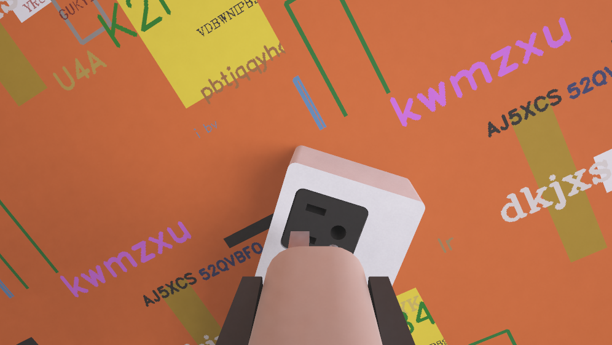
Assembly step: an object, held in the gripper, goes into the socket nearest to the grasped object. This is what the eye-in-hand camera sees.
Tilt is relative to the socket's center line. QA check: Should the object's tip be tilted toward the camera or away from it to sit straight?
The tip should be tilted 3° toward the camera.
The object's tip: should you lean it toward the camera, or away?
toward
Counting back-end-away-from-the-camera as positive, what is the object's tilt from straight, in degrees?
-3 degrees
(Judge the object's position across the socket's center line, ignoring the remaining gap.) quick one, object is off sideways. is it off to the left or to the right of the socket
to the left
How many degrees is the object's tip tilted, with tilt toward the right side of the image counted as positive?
-2°
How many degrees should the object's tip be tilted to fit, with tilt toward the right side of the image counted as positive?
2°
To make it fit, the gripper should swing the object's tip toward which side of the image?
Right
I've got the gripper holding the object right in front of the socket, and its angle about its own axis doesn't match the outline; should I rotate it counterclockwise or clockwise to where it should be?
Rotate it 17° clockwise.
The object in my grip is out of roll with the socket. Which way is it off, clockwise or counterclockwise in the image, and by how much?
Counterclockwise, by 17°.
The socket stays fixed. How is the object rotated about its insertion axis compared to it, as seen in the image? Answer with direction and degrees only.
counterclockwise 17 degrees
